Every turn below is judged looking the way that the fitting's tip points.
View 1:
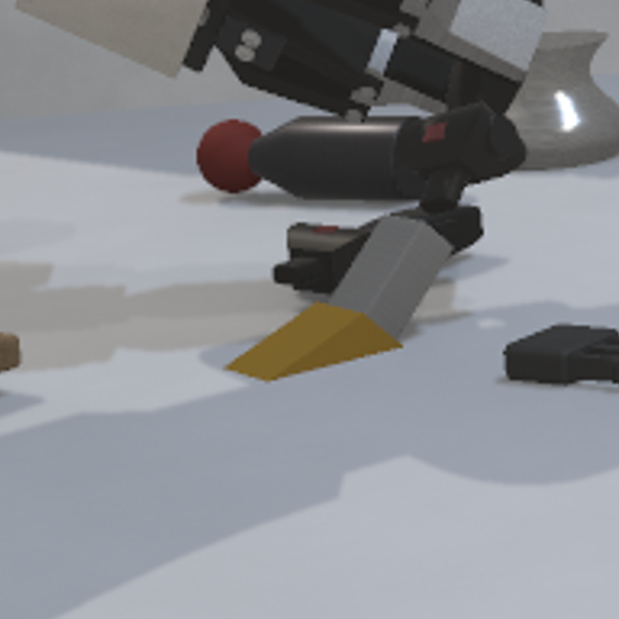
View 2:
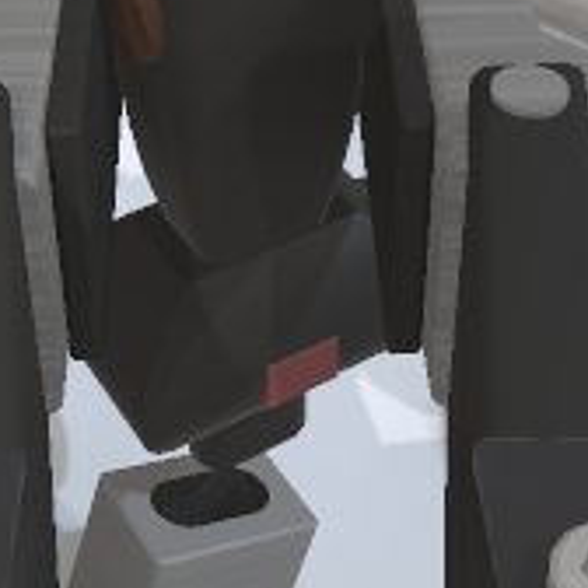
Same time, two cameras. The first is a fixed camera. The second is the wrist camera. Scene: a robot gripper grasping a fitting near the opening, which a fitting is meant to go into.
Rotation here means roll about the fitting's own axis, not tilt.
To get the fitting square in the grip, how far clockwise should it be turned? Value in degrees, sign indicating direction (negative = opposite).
+30
